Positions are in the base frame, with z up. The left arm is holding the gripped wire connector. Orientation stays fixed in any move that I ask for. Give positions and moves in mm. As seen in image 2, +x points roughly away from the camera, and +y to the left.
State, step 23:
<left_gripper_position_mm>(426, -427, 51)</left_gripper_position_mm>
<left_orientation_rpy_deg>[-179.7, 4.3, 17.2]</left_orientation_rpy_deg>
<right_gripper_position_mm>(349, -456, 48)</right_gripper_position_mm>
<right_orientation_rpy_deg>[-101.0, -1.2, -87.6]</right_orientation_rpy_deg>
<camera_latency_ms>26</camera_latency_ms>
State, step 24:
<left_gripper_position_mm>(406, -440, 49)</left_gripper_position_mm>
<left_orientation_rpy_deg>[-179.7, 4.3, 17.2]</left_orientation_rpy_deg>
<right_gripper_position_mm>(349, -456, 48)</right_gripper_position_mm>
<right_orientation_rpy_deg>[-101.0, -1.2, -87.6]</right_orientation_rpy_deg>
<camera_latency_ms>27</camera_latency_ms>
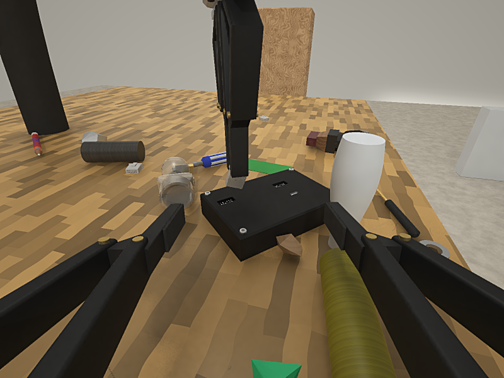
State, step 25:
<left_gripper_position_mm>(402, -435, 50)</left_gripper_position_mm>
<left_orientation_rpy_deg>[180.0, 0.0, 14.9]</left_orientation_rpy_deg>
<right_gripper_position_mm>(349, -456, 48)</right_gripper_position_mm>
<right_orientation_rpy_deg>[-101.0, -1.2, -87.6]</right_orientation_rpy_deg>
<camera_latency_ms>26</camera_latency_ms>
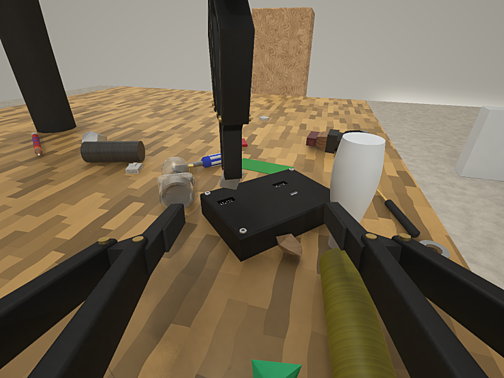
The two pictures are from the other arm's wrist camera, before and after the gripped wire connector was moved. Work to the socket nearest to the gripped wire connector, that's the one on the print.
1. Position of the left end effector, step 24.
(406, -440, 49)
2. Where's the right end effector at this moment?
(349, -456, 48)
